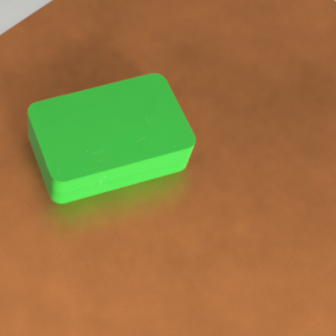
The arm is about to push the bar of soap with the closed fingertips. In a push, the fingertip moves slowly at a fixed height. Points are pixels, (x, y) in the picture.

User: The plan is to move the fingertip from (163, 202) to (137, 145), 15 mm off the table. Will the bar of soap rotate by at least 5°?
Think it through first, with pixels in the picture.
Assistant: In the picture, it goes mostly up.
The center of mass is at (108, 136).
The push's line passes right of the center of mass.
Pushing up, right of the center of mass, turns it counterclockwise.
Answer: Yes.
